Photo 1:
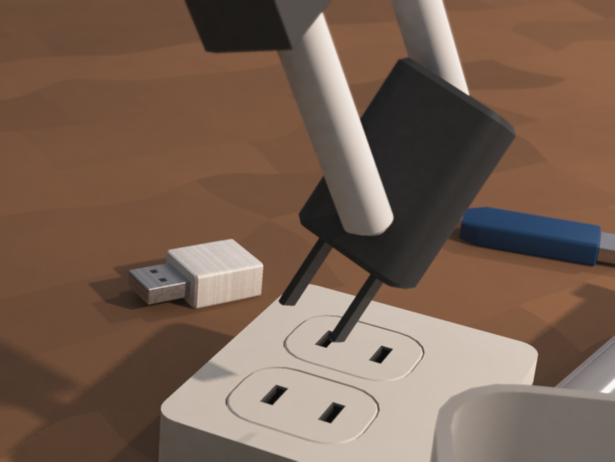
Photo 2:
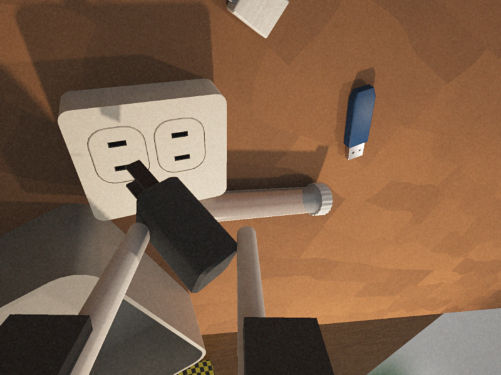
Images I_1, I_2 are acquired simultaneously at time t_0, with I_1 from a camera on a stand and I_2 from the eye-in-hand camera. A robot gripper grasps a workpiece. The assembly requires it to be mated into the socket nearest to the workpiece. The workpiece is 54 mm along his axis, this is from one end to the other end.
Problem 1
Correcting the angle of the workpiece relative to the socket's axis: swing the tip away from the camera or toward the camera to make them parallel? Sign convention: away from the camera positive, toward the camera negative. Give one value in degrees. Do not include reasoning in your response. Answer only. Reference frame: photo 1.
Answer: 17
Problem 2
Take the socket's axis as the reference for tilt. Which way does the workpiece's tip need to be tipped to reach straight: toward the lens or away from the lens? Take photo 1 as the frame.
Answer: Away from the lens, by 17°.
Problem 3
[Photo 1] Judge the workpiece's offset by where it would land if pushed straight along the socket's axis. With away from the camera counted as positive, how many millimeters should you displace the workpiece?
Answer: -3.9 mm
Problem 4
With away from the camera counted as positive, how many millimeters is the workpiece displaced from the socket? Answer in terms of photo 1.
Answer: 3.9 mm
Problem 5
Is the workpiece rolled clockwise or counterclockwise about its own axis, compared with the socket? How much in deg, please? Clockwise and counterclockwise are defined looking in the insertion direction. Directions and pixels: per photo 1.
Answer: clockwise, 4 degrees
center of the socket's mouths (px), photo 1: (302, 403)
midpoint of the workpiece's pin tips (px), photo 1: (310, 322)
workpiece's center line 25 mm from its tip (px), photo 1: (379, 217)
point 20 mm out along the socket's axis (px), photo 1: (311, 315)
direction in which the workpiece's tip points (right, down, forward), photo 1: [-0.54, 0.83, 0.12]
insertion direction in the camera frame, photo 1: [-0.08, 0.91, 0.41]
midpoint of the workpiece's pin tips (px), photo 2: (132, 172)
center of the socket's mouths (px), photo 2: (120, 156)
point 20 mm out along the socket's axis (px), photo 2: (124, 182)
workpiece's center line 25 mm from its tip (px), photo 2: (169, 216)
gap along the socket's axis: 16.3 mm
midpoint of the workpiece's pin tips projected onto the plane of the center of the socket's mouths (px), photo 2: (128, 152)
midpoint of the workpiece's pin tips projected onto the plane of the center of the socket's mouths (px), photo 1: (303, 393)
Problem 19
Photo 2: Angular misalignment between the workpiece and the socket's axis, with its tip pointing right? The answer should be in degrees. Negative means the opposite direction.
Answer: -25
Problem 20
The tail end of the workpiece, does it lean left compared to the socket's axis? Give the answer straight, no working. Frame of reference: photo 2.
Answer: no
